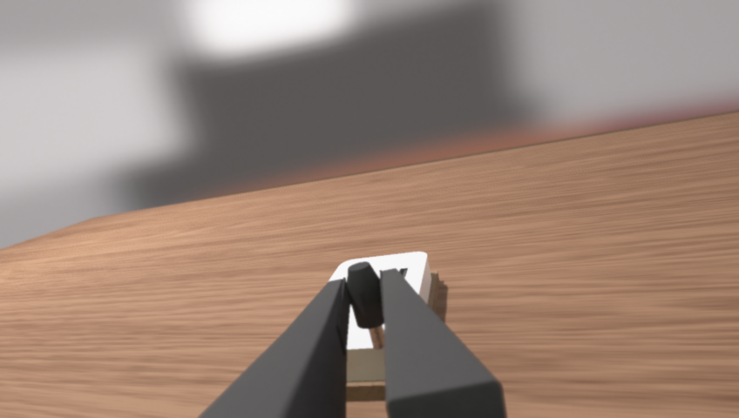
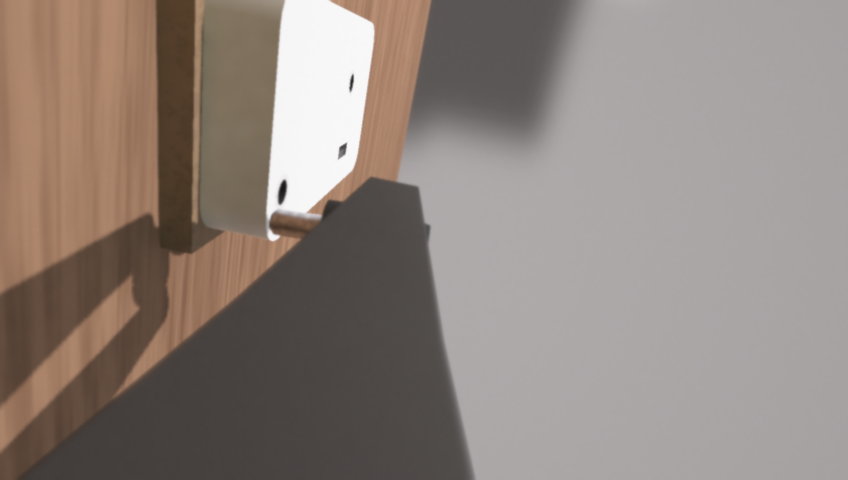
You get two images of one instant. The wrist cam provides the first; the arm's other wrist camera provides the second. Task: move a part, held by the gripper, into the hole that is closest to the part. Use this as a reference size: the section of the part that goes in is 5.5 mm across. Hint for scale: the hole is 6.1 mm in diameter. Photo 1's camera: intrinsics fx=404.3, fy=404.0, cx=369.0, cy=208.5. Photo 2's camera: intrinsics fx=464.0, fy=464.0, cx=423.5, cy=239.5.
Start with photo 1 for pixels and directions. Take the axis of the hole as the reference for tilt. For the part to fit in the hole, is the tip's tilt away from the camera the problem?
No

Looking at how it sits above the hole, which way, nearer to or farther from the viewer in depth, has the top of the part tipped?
Away from the viewer

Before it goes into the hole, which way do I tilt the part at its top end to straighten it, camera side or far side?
Camera side

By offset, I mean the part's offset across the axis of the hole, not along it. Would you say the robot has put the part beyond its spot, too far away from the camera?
No

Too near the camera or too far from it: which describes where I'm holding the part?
Too near the camera.

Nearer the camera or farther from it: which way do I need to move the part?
Farther from it.

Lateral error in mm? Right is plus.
-1.8 mm

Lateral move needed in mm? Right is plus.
1.8 mm

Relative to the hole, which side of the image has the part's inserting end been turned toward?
Right

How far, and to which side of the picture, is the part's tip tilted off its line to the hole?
1.7° to the right

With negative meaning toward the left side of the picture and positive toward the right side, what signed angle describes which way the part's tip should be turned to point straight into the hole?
-1.7°
